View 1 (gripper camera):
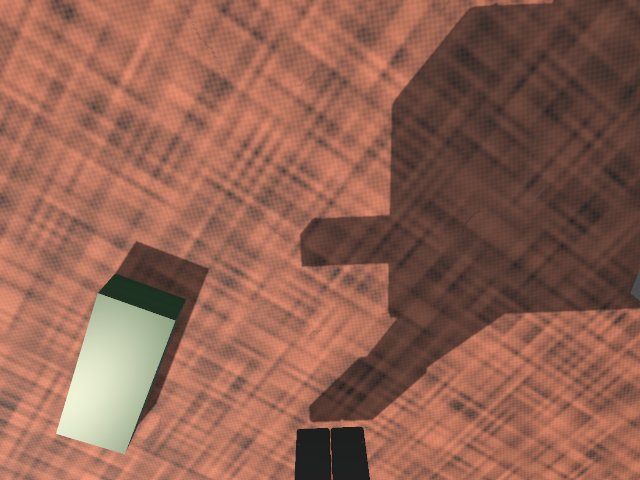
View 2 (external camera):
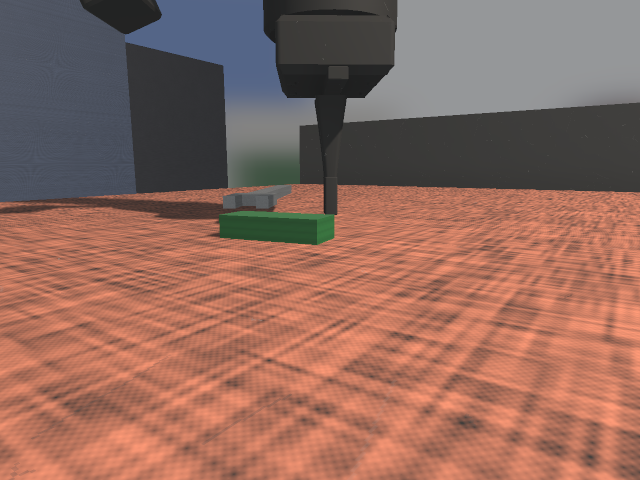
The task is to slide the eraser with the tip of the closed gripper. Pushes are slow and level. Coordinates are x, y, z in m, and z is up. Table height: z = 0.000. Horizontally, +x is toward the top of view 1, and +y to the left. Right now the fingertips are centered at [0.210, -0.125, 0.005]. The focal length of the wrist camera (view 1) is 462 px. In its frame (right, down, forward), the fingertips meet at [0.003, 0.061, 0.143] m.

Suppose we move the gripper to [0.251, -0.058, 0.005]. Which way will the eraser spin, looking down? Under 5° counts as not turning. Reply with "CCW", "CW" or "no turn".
CCW
